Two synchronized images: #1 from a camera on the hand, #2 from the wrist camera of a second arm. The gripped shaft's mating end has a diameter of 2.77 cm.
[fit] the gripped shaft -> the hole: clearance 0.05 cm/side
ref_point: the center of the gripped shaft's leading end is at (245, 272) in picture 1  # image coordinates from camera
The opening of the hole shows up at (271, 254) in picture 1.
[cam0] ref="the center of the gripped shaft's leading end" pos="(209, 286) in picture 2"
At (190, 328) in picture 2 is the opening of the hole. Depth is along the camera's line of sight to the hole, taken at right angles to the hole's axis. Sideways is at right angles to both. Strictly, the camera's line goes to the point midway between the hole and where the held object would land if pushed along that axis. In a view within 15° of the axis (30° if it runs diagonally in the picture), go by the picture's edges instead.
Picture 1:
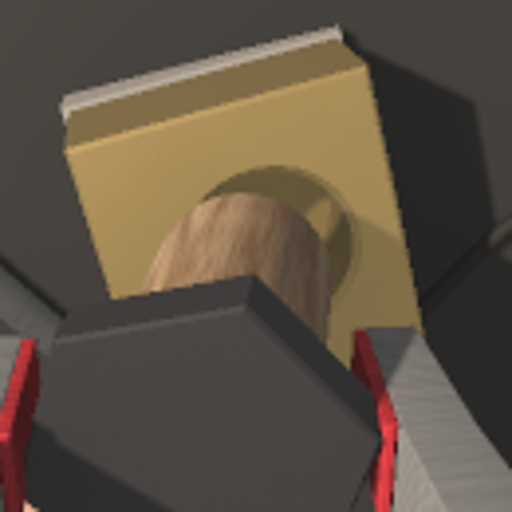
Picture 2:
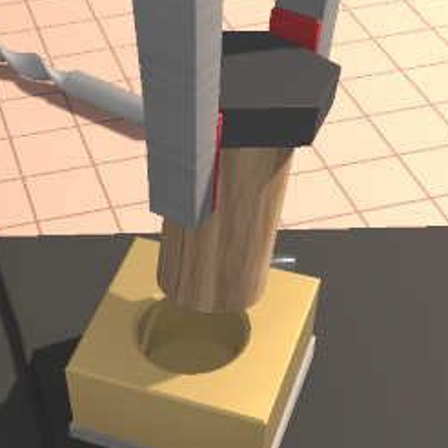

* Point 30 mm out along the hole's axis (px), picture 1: (302, 330)
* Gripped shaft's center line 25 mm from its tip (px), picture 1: (226, 342)
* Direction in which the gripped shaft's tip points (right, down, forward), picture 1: [0.18, -0.32, 0.93]
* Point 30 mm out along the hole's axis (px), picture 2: (190, 245)
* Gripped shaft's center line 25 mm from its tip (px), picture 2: (223, 201)
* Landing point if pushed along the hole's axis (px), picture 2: (208, 316)
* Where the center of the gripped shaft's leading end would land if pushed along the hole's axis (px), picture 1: (237, 246)

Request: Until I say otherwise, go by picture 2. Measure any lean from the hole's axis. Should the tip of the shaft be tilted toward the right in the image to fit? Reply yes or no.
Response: yes

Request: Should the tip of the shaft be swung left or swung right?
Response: It should be swung right.

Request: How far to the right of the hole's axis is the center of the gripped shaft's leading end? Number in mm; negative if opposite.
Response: 4.6

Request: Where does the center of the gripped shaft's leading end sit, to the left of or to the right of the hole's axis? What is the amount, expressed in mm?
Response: 4.6 mm right

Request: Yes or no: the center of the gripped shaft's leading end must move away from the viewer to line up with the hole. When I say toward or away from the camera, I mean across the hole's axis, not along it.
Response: No

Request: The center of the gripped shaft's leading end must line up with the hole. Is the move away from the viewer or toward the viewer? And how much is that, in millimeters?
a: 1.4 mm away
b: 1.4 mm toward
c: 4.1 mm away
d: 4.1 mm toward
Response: d

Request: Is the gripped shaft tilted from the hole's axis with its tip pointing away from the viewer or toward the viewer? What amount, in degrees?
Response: 11° toward

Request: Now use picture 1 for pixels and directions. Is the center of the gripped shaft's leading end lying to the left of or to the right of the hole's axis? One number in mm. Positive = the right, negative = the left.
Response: -5.0

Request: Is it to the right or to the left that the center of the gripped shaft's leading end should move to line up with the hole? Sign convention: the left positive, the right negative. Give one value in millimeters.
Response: -5.0
